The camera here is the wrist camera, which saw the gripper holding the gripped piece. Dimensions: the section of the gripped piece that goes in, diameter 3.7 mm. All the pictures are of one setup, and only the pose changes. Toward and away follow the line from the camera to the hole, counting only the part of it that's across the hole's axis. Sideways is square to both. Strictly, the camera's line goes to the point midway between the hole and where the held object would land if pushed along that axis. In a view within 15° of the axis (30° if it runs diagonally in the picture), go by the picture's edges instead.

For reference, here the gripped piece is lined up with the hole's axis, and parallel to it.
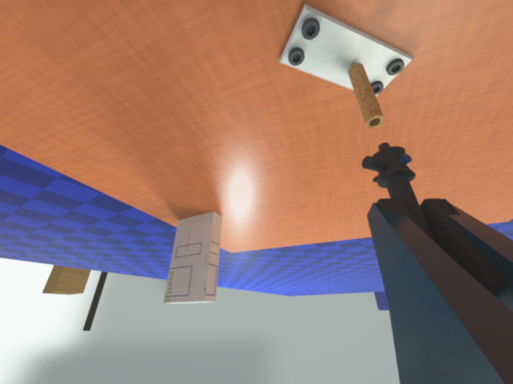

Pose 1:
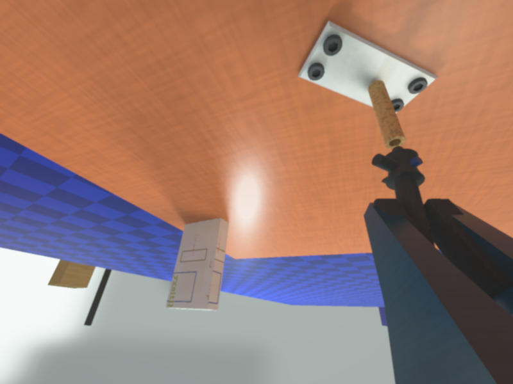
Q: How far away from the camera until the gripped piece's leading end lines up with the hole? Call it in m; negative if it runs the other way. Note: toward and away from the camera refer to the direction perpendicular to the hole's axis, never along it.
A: 0.0000

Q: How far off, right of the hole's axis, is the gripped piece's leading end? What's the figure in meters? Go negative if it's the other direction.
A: 0.0000

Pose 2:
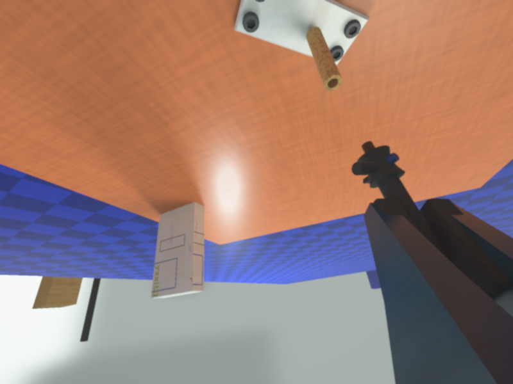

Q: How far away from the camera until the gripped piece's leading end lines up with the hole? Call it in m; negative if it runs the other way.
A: -0.0084

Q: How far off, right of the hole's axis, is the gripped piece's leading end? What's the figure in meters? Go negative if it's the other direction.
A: 0.0024

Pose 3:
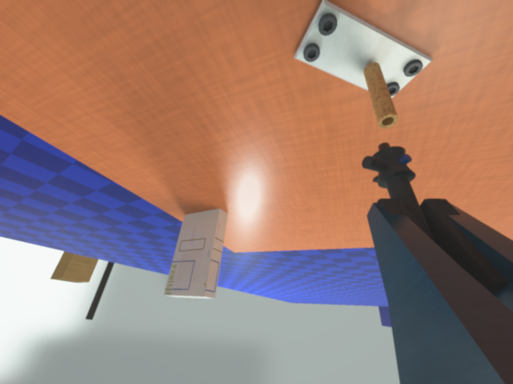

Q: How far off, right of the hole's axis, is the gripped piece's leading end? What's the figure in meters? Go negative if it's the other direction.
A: -0.0034

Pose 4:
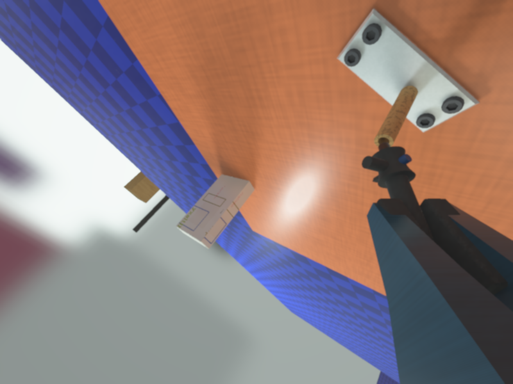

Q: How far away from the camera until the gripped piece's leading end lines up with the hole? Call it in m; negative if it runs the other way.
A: 0.0026

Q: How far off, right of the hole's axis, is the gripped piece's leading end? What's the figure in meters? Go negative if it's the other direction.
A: 0.0005

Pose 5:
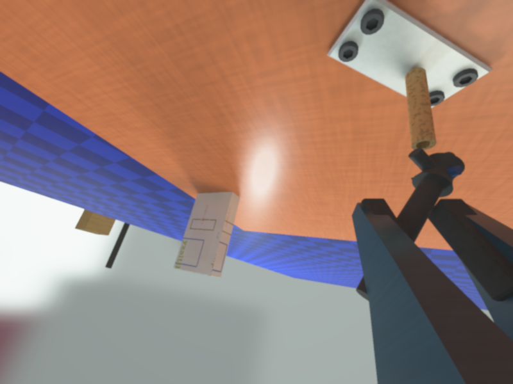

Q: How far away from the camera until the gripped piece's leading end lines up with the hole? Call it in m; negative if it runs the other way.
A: -0.0078

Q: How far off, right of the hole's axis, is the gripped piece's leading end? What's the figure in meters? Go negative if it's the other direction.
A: 0.0061

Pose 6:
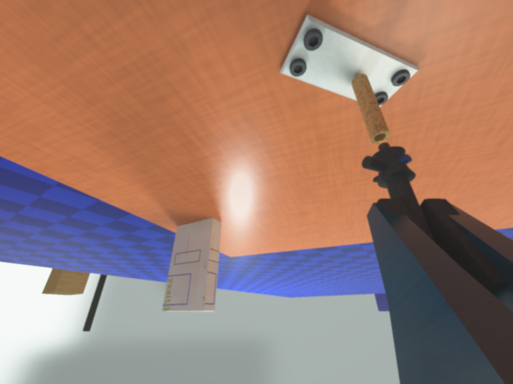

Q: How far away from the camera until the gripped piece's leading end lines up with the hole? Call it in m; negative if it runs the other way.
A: 0.0000

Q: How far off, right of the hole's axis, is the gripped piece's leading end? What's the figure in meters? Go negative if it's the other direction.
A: 0.0001

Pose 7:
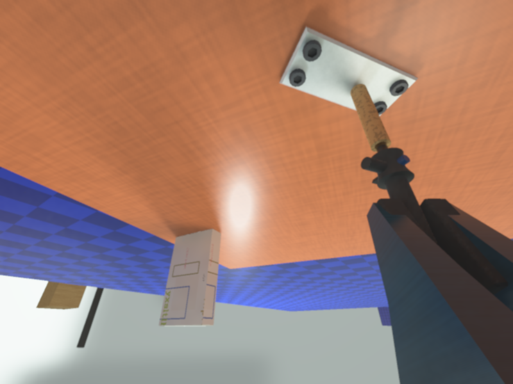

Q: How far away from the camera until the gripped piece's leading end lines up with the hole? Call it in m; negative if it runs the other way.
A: 0.0000

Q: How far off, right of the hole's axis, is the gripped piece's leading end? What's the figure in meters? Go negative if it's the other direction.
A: 0.0000
